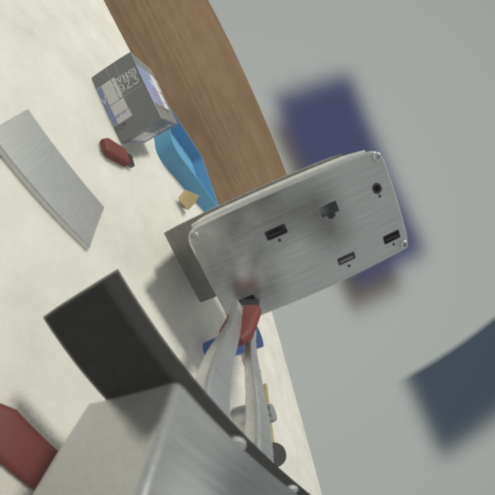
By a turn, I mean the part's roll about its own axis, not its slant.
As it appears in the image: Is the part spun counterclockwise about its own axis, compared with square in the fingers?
no
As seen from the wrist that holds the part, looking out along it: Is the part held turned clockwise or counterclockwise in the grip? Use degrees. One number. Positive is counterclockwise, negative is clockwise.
-19
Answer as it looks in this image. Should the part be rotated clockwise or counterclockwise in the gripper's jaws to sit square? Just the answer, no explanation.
counterclockwise
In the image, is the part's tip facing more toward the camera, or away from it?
away
